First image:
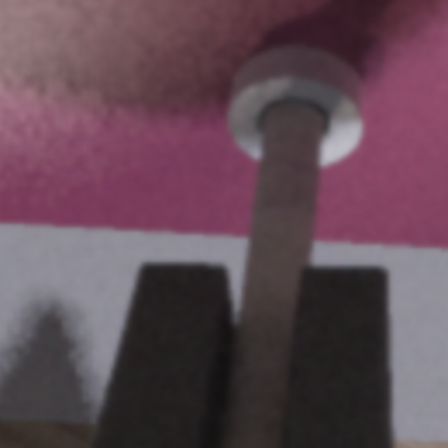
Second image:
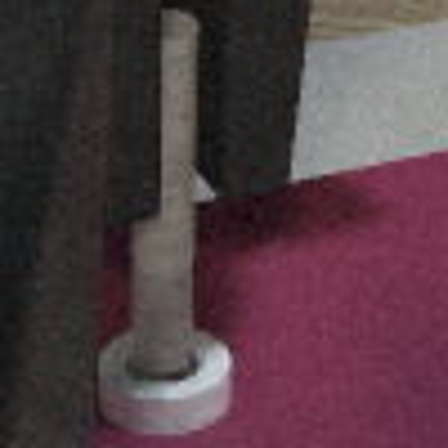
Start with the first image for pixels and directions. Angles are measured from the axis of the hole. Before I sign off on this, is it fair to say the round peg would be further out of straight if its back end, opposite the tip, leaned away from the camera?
Yes
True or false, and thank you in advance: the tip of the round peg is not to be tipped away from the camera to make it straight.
False
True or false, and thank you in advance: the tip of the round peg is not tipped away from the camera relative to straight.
True
